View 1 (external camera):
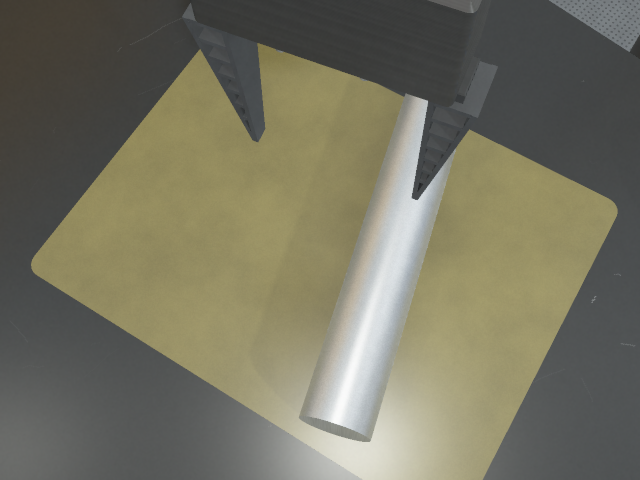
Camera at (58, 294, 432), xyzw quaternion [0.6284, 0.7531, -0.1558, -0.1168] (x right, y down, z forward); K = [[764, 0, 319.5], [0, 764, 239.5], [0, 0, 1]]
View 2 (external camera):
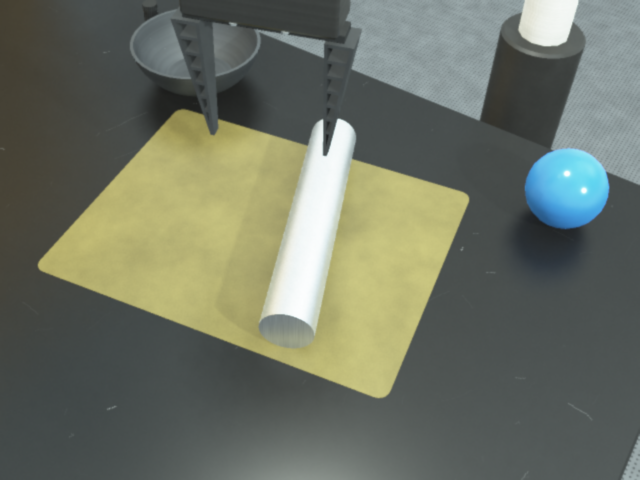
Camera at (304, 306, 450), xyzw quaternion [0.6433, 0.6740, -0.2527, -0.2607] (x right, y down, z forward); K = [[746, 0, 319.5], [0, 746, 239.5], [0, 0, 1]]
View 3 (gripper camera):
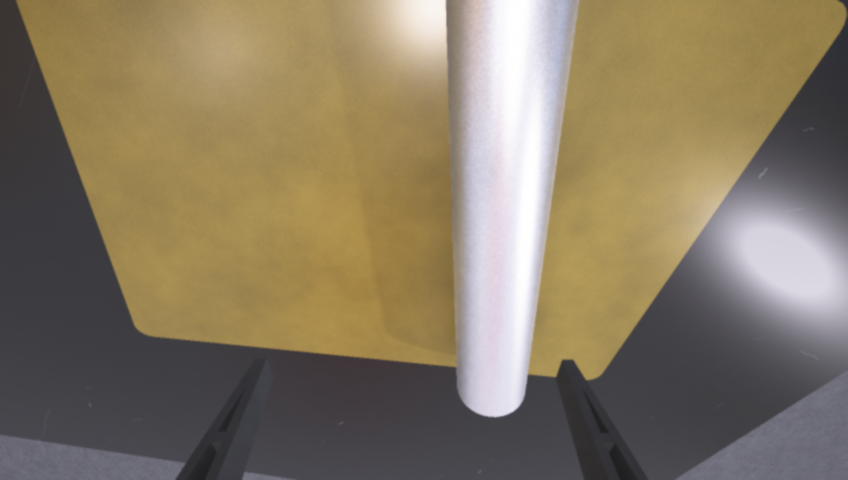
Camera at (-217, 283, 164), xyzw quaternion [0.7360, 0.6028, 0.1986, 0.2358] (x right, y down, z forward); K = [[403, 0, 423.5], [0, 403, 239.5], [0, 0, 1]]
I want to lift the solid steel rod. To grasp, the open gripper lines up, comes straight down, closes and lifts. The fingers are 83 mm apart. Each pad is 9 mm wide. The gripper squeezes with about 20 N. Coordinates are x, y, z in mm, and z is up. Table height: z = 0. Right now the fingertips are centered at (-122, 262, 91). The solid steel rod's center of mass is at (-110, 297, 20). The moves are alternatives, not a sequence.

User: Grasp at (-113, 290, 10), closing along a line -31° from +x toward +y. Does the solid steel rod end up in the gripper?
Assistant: No.

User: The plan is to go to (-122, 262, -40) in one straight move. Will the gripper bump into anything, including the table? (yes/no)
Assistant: yes

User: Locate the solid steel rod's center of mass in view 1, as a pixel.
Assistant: (391, 247)
